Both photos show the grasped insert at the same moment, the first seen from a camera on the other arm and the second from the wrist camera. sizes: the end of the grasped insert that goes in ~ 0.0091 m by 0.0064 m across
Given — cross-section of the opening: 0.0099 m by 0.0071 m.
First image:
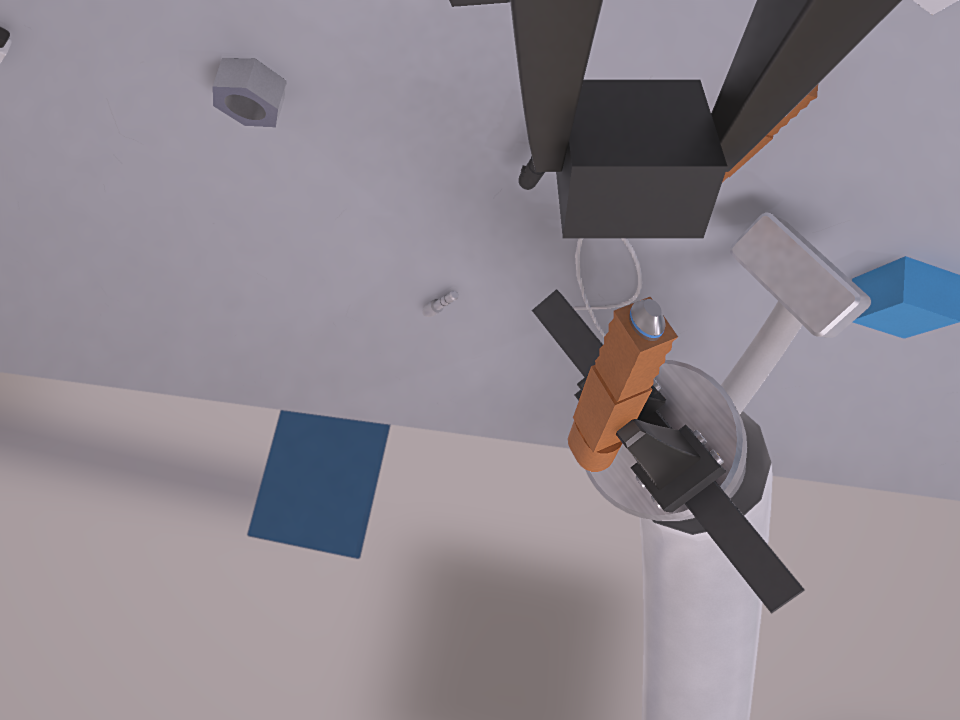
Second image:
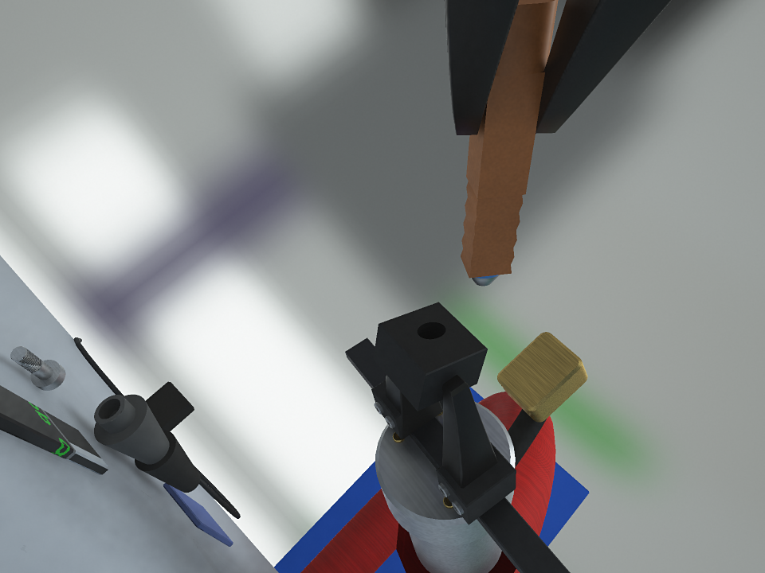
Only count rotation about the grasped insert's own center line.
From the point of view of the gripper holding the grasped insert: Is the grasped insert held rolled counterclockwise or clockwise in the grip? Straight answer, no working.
Counterclockwise

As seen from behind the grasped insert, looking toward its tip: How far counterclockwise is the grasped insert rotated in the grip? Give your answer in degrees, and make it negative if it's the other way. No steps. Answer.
7

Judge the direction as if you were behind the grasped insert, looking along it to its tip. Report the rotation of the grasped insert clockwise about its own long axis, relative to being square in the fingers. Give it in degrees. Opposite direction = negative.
-7

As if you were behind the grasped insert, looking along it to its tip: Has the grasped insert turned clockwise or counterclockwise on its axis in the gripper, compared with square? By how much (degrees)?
Counterclockwise, 7°
